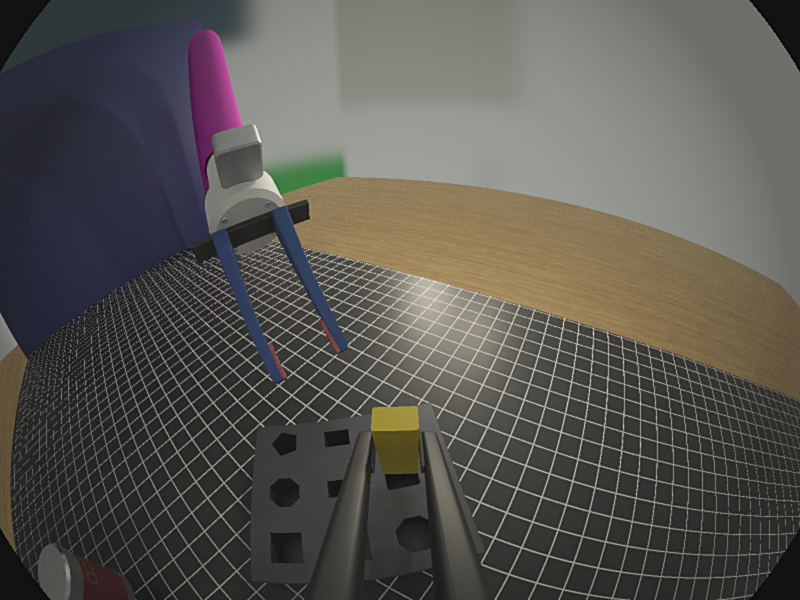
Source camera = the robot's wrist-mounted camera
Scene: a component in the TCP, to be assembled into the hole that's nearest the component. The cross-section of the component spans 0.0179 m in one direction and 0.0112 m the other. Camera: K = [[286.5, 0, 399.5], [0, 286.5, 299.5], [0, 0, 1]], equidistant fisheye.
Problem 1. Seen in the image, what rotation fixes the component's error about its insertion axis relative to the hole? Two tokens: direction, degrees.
anticlockwise 12
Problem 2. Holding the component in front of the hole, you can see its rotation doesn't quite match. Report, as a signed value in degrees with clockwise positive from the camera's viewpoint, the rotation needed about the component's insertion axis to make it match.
-12 degrees
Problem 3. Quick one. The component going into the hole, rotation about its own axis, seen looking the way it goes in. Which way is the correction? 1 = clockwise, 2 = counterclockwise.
2
